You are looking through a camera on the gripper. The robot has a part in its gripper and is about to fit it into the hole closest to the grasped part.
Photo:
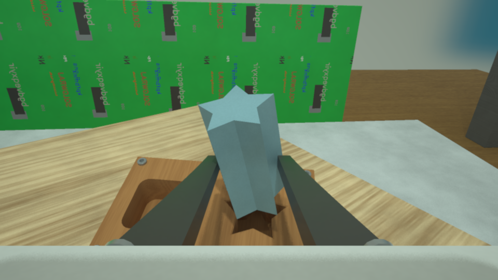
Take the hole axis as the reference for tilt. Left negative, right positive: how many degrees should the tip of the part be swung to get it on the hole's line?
-10°
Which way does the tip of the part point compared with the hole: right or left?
Right
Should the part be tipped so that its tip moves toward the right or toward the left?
Its tip should move toward the left.
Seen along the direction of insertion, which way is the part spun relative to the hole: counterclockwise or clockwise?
It's spun counterclockwise.
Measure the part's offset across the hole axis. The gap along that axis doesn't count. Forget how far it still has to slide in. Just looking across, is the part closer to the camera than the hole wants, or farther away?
closer
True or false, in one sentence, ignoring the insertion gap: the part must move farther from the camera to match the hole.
True, it must move farther from the camera.
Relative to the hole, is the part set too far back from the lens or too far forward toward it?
Too far forward toward the lens, 4 mm.
